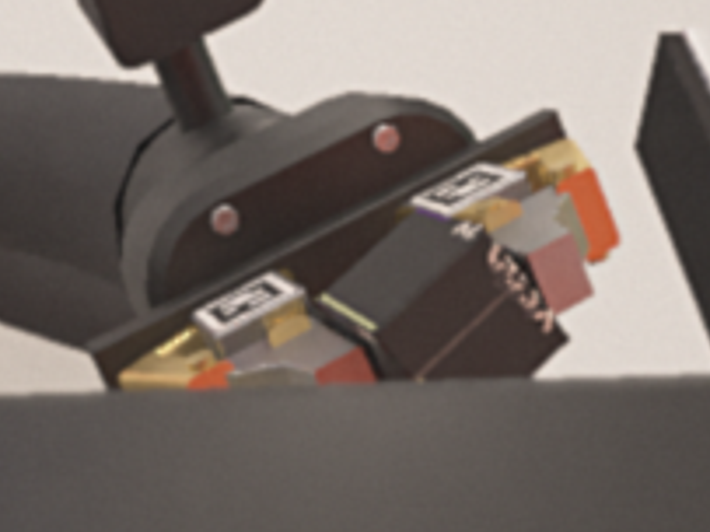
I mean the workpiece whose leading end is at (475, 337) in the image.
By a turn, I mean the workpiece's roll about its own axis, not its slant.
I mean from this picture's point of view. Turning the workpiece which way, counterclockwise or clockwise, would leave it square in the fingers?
clockwise
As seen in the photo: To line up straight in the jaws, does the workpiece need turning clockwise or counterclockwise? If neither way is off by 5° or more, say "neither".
clockwise
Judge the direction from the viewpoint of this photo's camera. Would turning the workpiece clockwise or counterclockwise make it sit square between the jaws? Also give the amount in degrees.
clockwise, 15.6°
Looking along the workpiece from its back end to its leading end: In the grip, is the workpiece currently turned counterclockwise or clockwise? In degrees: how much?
clockwise, 15.6°
